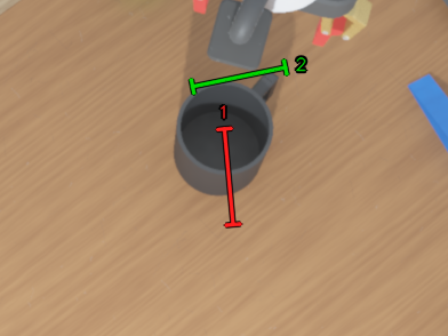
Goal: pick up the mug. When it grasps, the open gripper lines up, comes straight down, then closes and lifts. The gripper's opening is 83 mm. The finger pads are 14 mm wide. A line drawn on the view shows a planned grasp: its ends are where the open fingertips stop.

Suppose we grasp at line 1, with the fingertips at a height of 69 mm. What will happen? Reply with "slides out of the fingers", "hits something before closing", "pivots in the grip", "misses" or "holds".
holds
